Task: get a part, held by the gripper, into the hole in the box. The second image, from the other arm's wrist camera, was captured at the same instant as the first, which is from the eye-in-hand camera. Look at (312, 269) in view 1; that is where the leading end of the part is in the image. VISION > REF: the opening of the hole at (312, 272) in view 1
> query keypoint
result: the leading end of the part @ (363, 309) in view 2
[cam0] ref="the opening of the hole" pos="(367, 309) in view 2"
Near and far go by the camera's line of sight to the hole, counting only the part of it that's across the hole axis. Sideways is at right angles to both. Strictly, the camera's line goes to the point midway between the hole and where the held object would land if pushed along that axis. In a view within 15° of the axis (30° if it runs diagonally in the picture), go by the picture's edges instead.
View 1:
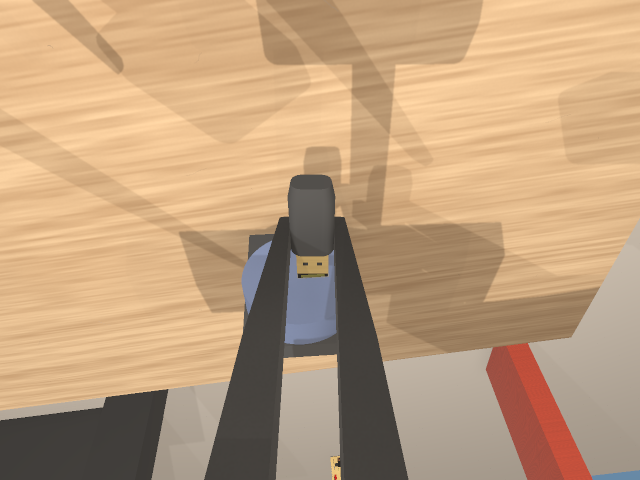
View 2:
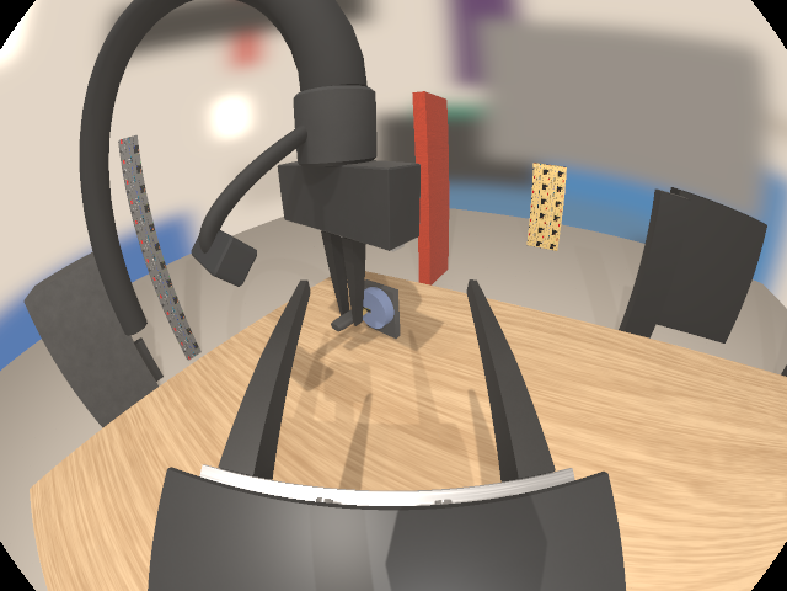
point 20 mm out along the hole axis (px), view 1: (312, 237)
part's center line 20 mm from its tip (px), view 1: (312, 232)
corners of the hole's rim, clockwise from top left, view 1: (297, 269), (327, 267), (328, 276), (297, 278)
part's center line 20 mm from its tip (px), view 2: (350, 317)
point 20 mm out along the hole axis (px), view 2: (354, 317)
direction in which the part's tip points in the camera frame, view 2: [0.63, -0.41, 0.66]
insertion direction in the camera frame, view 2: [0.63, -0.41, 0.66]
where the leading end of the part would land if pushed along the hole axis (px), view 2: (366, 307)
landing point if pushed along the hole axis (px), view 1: (312, 279)
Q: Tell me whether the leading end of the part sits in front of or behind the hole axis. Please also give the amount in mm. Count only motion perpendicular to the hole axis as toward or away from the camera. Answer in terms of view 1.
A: 3.5 mm in front
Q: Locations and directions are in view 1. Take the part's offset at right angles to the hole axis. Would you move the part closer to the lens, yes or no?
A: No
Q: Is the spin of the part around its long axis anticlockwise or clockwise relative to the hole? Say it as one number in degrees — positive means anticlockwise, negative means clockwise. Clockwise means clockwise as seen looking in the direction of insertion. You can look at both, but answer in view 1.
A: -4
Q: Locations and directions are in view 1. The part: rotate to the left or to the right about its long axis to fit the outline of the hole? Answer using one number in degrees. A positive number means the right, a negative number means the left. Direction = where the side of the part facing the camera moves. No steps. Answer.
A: 4
